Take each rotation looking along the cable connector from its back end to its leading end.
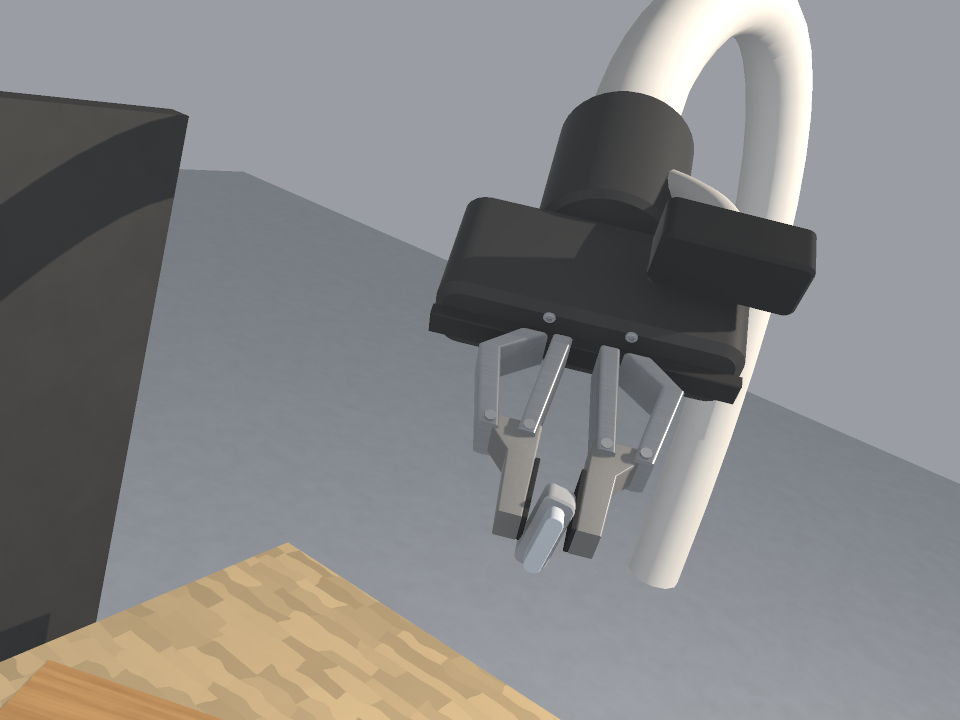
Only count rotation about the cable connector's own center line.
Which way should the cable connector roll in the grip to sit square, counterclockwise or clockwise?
clockwise
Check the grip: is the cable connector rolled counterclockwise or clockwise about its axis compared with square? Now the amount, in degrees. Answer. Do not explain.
counterclockwise, 13°
